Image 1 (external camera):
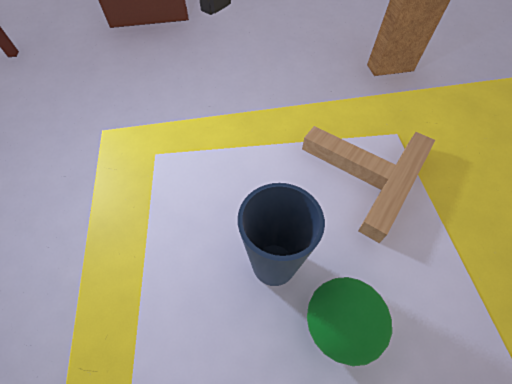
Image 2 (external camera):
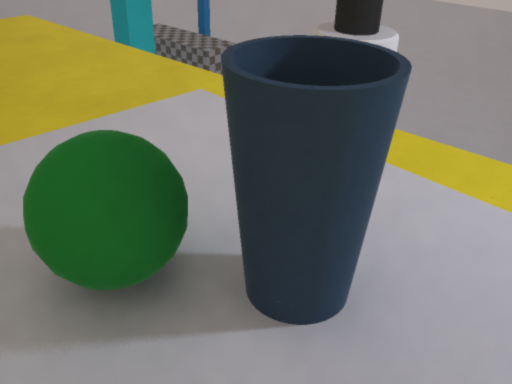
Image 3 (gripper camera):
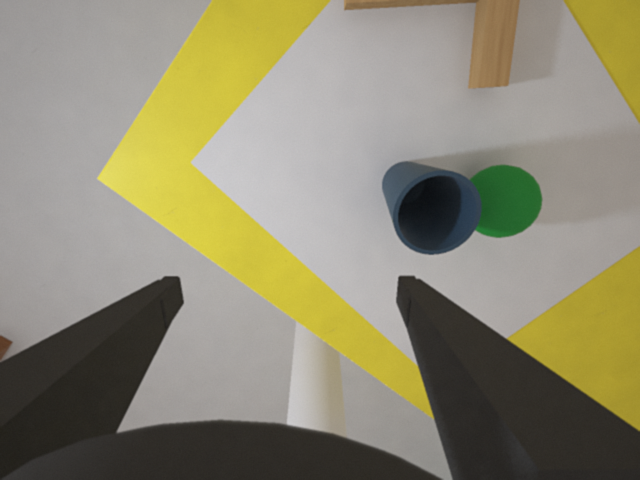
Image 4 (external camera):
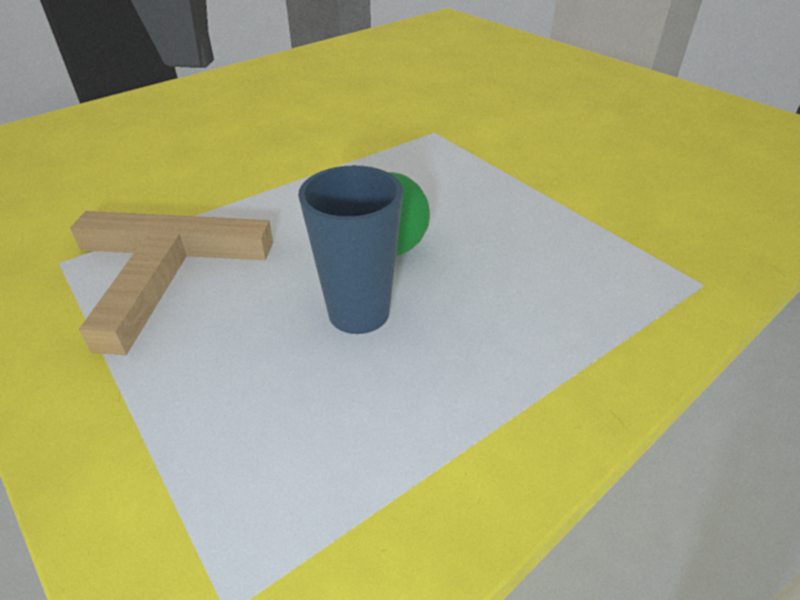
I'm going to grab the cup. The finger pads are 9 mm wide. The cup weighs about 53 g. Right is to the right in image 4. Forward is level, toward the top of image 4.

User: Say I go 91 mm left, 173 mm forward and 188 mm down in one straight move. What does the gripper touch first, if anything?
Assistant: Nothing
